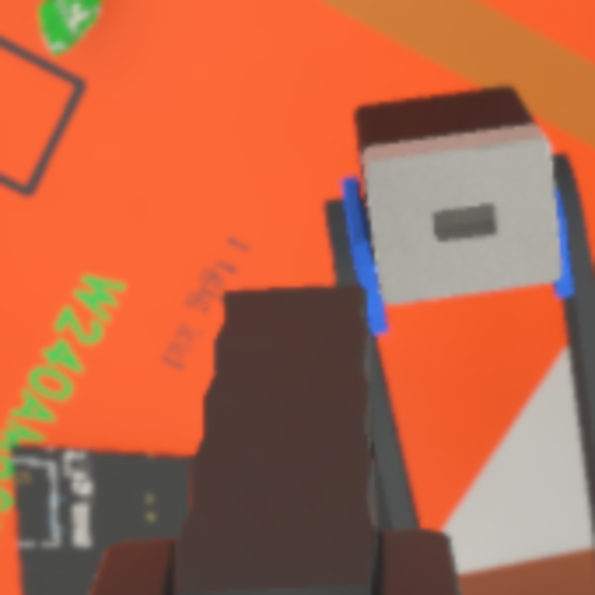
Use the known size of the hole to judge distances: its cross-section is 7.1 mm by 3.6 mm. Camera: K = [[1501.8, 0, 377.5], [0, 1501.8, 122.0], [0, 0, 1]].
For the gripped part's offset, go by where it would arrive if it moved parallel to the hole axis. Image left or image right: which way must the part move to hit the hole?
Image right
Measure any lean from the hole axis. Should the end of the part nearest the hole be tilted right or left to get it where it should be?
left
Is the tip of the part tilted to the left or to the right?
The tip is tilted to the right.
